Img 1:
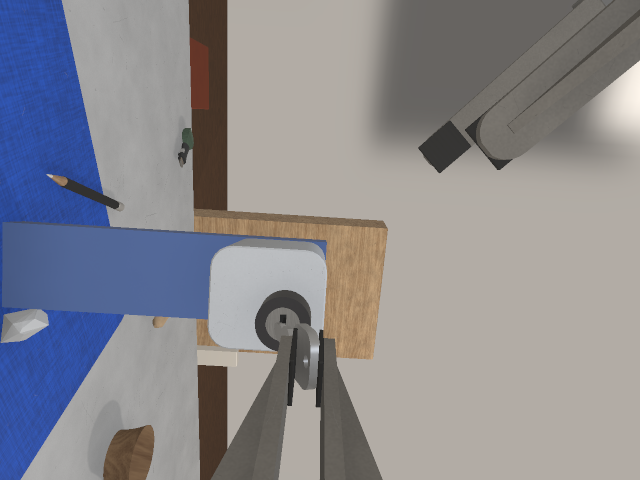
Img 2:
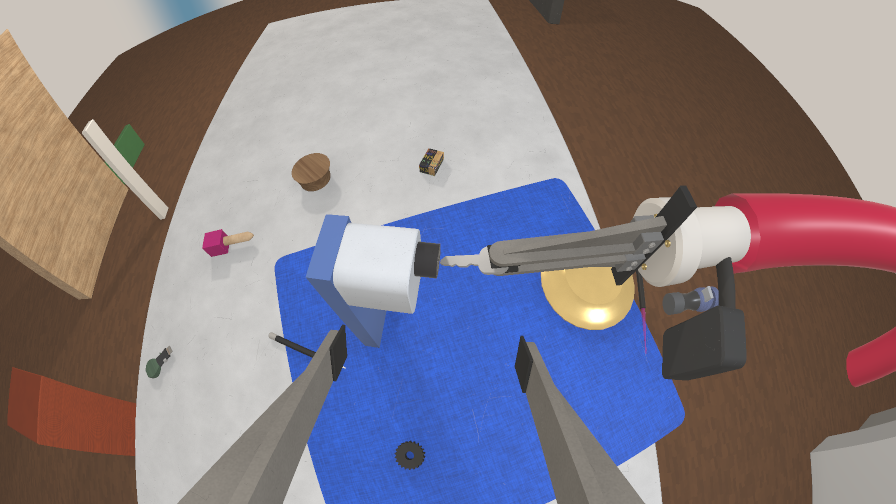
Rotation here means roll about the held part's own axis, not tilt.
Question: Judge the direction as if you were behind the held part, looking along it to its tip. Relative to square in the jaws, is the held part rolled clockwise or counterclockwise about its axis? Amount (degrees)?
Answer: 0 deg
